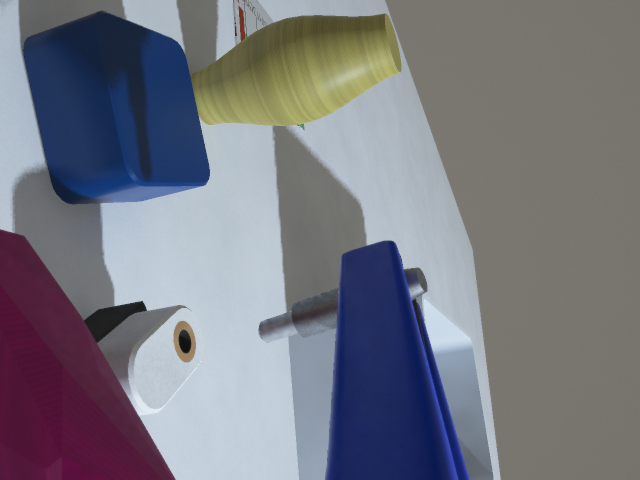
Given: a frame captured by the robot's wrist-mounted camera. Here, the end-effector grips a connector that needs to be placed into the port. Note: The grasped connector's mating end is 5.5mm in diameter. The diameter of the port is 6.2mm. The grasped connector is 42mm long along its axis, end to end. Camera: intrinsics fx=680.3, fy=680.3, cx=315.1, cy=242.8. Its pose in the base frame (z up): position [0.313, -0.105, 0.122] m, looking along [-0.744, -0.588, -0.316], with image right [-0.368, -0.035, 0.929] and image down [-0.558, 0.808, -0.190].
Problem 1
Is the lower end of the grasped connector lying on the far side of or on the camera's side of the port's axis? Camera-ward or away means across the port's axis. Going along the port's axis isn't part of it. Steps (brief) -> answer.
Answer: Tip at (262, 332), port at (184, 341)
Gap along the axis ≈ 23.0 mm
Pushed straight in, it lands at (180, 346)
Its miss has a component of 5.3 px towards the camera
Scale that way ≈ 2.06 px/mm
Offset = 5.3 / 2.06 = 2.6 mm
So: Camera's side

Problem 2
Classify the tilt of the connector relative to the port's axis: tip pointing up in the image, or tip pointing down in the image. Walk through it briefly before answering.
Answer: Tip at (262, 332)
30 mm back along its center line: (373, 296)
If it were straight, that would be at (381, 313)
The difference has a component of 18.1 px up in the image
At about 4.45 px/mm, that's 18.1 / 4.45 = 4.1 mm
Its back end leans asin(4.1 / 30) = 8° that way, so its tip points down in the image
So: Down

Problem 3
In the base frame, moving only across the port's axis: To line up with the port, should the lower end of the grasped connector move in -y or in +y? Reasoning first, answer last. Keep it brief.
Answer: Move down in the image ≈ -1.0 mm, along [-0.52, 0.85, 0.00]
Move away from the camera ≈ 2.6 mm, along [-0.85, -0.52, 0.00]
y: -1.0 × 0.85 + 2.6 × -0.52 = -2.2 mm
So: -y

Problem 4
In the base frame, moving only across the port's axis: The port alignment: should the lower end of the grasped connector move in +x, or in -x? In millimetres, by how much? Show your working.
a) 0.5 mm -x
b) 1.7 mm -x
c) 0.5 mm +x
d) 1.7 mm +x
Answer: Move down in the image ≈ -1.0 mm, along [-0.52, 0.85, 0.00]
Move away from the camera ≈ 2.6 mm, along [-0.85, -0.52, 0.00]
x: -1.0 × -0.52 + 2.6 × -0.85 = -1.7 mm
So: b

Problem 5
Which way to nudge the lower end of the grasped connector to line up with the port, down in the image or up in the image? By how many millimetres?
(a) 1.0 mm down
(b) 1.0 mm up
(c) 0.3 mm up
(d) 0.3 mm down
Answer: b

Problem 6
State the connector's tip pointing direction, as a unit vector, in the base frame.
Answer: [-0.17, 0.06, -0.98]

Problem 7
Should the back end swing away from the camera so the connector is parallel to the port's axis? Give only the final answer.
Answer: Yes

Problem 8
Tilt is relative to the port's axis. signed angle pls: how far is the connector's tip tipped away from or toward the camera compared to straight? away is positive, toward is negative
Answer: +7°

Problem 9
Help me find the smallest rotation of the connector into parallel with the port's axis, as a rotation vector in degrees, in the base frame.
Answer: [-3, -10, 0]

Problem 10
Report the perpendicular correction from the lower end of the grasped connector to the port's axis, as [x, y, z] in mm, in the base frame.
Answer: [-1.7, -2.2, 0.0]
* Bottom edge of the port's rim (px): (186, 353)
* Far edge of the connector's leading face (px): (266, 331)
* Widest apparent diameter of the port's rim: 24 px
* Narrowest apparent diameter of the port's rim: 12 px
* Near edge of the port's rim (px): (178, 342)
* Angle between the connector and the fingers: 82°
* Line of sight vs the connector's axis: 60°
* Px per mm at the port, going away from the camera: 2.0
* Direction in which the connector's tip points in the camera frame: [-0.86, 0.33, 0.40]
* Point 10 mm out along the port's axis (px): (219, 335)
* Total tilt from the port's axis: 10°
